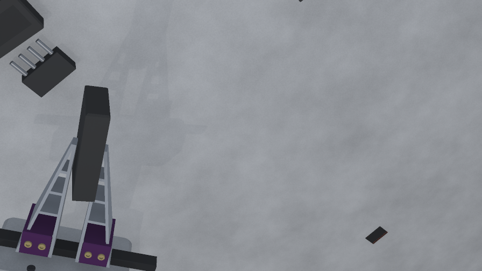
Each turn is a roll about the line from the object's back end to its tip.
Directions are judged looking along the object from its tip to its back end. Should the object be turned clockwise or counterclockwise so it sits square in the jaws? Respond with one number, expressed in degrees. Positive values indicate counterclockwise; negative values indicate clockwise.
-9
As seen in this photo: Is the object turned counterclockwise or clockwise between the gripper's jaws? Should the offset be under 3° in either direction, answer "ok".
counterclockwise
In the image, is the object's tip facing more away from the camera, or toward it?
toward
